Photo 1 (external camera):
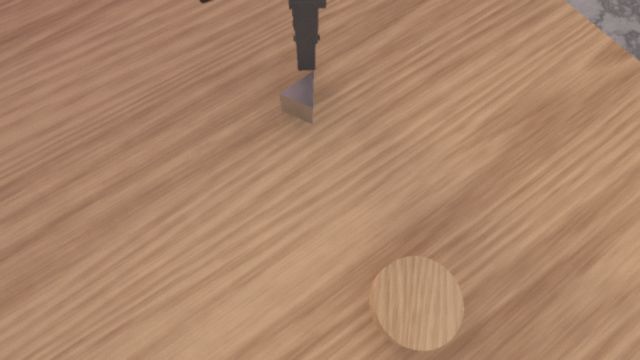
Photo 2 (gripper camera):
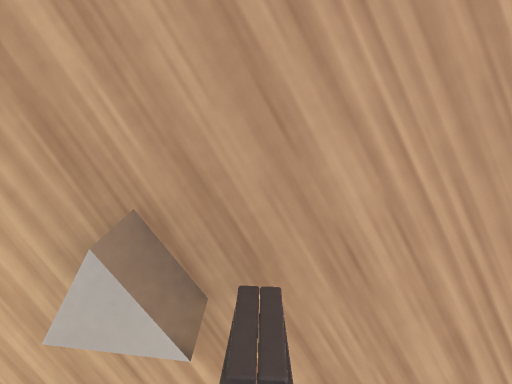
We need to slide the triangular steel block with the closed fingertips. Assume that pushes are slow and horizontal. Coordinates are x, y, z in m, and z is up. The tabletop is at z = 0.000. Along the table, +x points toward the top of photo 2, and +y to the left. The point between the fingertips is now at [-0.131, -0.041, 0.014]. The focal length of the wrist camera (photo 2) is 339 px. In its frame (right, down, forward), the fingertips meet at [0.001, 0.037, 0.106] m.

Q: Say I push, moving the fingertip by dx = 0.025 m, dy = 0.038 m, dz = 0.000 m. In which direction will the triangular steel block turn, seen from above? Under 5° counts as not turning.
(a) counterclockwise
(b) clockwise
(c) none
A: a
